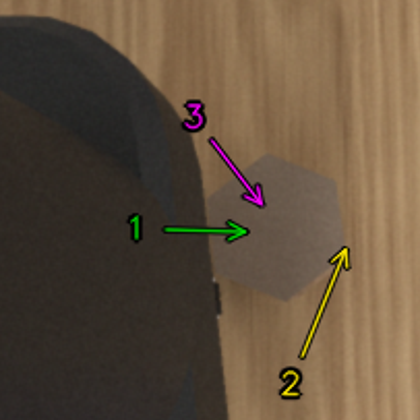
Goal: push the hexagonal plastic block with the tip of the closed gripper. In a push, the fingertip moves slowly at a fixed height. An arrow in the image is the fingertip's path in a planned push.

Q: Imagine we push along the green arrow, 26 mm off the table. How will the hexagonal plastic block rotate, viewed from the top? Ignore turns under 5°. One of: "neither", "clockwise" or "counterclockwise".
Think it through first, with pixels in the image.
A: The push goes from (165, 229) to (245, 231).
In the image, it goes mostly right.
The center of mass is at (283, 232).
The push's line passes through the center of mass.
Pushing right, through the center of mass, slides it with almost no turn.
Answer: neither
